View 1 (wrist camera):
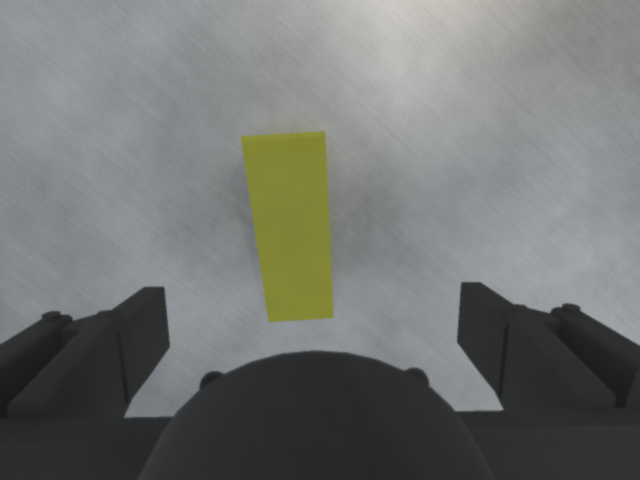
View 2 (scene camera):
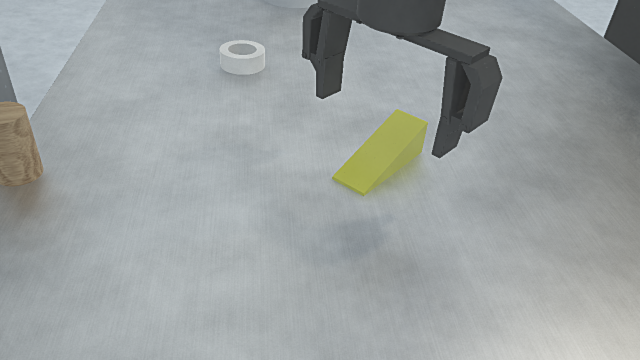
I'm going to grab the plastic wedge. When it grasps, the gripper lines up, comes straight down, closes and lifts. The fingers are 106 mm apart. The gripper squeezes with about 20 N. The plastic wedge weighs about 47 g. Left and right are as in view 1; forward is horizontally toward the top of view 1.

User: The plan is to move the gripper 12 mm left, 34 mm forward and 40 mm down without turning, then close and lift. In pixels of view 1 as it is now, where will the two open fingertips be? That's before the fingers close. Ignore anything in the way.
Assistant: (164, 208) and (406, 206)

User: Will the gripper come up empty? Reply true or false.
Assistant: false

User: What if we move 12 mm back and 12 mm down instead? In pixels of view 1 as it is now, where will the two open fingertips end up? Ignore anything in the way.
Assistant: (179, 333) and (446, 329)

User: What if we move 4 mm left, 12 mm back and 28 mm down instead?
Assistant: (181, 317) and (425, 314)
